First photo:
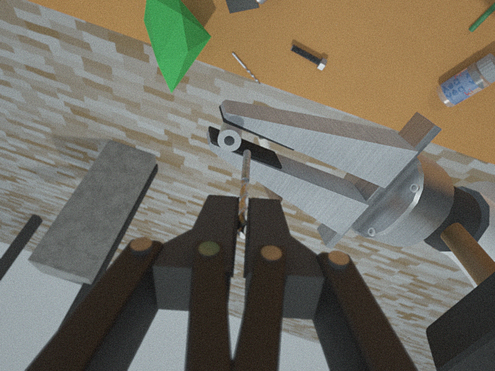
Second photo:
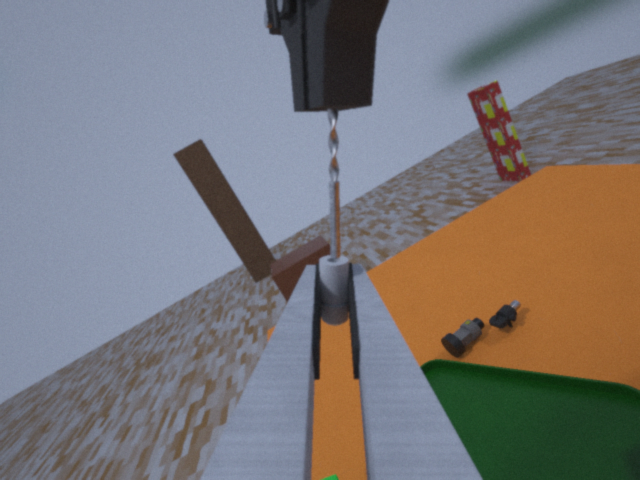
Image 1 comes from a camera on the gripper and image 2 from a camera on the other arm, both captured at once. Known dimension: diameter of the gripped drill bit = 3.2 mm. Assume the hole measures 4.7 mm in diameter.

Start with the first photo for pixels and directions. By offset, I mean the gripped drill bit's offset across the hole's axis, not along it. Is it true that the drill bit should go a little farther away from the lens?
No

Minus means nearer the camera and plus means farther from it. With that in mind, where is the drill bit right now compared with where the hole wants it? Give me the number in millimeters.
+3 mm
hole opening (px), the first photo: [229, 140]
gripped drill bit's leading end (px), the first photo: [247, 152]
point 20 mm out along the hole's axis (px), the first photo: [225, 161]
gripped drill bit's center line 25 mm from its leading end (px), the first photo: [245, 182]
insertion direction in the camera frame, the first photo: [0.03, -0.51, 0.86]
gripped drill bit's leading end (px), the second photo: [335, 257]
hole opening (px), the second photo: [333, 259]
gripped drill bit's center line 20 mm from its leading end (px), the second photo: [334, 196]
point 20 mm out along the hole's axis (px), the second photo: [332, 203]
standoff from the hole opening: 4 mm
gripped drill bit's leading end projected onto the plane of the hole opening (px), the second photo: [335, 269]
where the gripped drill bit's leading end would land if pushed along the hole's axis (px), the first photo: [247, 148]
